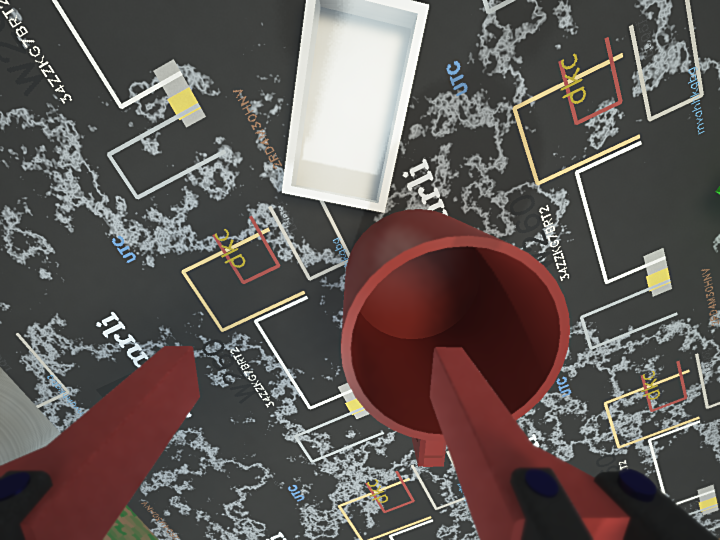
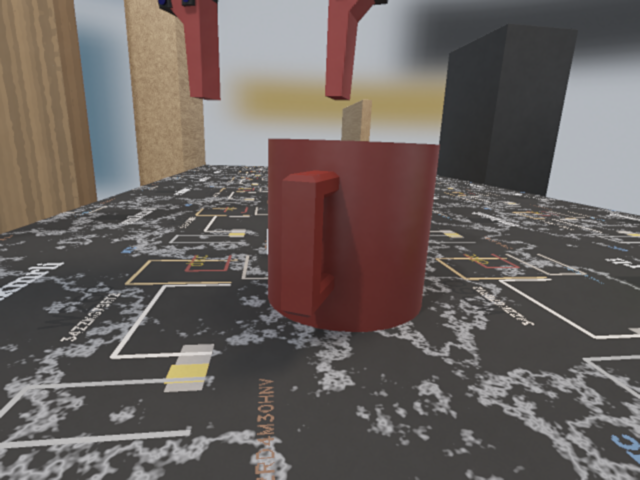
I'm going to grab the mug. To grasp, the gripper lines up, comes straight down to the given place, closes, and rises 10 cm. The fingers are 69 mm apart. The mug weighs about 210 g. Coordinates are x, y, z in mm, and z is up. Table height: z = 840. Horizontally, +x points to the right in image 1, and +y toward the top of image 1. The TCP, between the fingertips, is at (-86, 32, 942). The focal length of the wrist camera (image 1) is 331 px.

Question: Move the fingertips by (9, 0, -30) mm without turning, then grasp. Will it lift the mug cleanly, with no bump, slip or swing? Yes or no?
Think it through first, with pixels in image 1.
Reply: Open fingertips: (256, 325) and (436, 326)
Their height above the table: 72 mm
Way in: clear.
The fingers overlap it by 10 mm from their tips.
Width at the pads: 5 mm
Once gripped, the pads press on it about 10° from head-on.
Weight: about 210 g
Center of mass: (425, 310), 40 mm horizontally from the middle of where it's gripped
The pads can hold that.
Answer: Yes

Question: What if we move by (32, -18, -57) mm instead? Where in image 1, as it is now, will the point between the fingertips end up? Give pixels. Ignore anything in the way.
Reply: (396, 336)

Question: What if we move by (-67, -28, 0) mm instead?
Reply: (104, 453)

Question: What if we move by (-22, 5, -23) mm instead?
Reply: (260, 324)

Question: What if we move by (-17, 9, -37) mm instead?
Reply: (281, 299)

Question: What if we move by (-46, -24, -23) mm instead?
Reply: (202, 393)

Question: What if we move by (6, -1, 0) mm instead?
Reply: (336, 374)

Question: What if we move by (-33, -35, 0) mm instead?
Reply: (216, 468)

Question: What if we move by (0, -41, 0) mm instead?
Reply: (320, 480)
